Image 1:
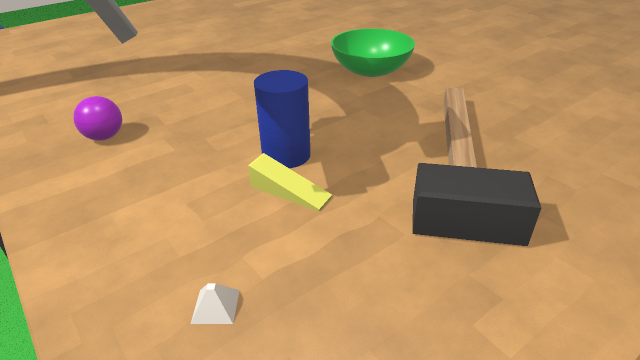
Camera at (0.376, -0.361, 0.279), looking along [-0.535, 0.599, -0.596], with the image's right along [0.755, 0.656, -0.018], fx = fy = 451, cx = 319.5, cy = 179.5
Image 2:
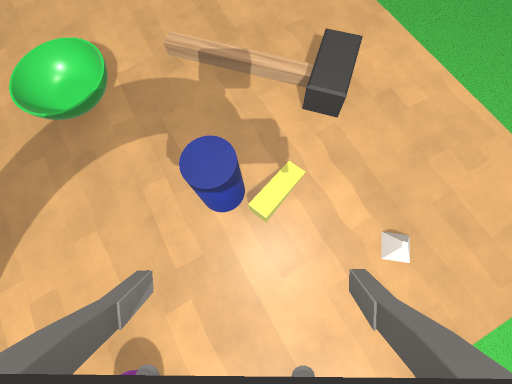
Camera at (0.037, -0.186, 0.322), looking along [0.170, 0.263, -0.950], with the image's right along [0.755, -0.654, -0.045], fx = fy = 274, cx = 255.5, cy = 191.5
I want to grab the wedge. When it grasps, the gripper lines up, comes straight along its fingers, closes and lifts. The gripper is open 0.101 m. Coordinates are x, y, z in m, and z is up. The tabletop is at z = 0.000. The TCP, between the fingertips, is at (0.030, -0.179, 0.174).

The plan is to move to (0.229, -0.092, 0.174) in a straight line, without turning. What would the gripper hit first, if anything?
Nothing
